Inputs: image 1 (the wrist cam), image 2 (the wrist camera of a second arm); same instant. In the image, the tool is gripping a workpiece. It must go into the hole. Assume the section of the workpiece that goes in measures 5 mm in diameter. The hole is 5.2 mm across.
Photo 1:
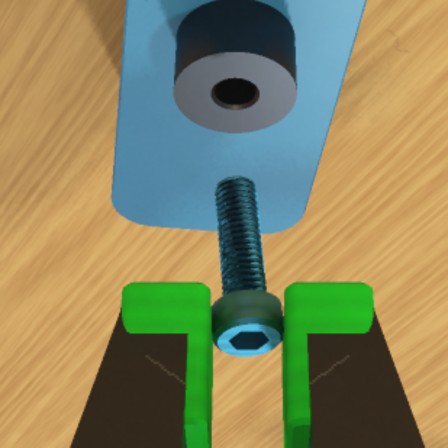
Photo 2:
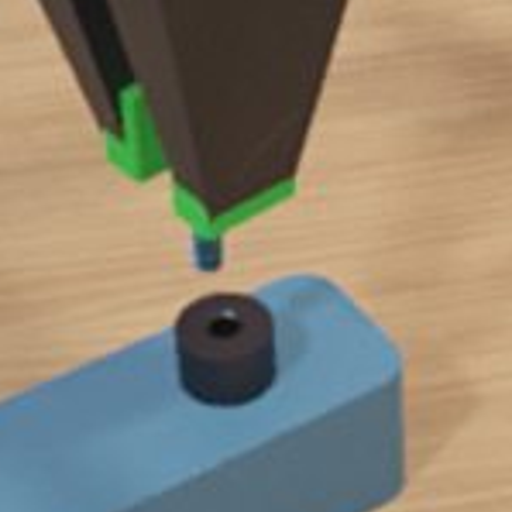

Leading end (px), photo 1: [235, 187]
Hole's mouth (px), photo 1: [235, 94]
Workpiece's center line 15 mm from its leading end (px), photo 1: [245, 297]
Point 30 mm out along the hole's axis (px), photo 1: [233, 305]
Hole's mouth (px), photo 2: [223, 325]
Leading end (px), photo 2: [207, 263]
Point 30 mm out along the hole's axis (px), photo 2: [210, 163]
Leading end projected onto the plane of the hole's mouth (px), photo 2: [213, 331]
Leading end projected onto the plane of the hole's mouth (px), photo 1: [235, 104]

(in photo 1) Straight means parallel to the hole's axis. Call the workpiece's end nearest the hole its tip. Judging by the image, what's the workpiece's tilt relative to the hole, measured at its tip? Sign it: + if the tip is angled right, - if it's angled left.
-5°

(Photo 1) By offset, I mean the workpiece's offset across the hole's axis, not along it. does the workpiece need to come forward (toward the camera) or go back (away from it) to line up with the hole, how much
forward, 2.0 mm

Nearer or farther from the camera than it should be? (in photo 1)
farther
